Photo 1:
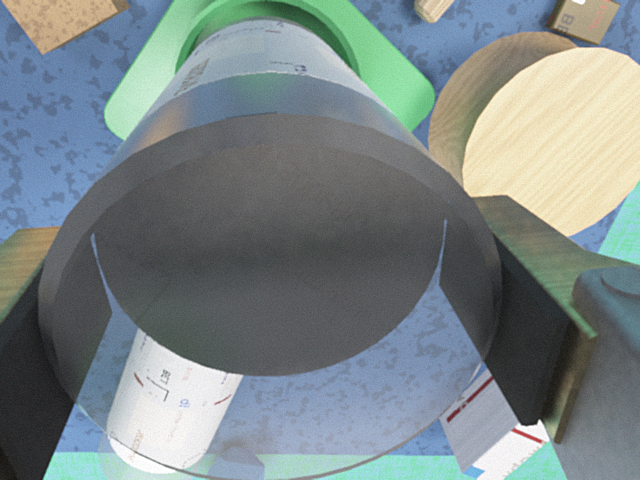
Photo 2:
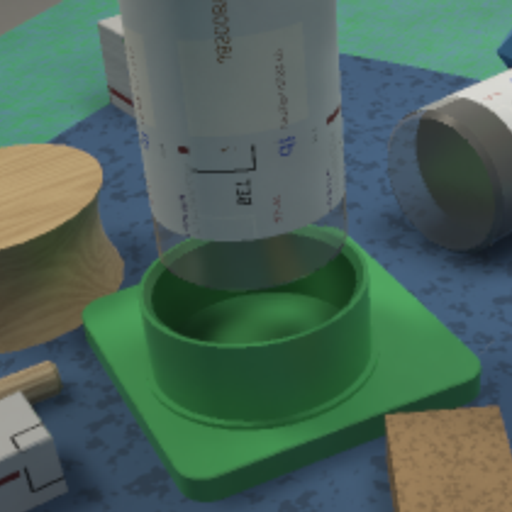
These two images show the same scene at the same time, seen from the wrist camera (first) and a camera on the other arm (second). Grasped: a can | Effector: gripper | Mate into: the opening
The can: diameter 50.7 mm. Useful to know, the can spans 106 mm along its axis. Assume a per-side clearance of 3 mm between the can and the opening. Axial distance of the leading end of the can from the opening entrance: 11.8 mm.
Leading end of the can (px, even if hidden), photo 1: x=266, y=107
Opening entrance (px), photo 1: x=270, y=98
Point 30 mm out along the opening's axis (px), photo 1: x=273, y=123
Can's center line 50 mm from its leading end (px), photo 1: x=270, y=166
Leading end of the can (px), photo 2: x=253, y=242
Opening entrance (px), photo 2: x=252, y=278
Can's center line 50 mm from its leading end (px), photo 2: x=234, y=71
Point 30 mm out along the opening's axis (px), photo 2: x=241, y=183
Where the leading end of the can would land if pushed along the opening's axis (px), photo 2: x=257, y=279
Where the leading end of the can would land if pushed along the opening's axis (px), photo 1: x=265, y=98
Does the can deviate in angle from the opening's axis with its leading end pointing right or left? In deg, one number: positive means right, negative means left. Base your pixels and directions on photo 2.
0
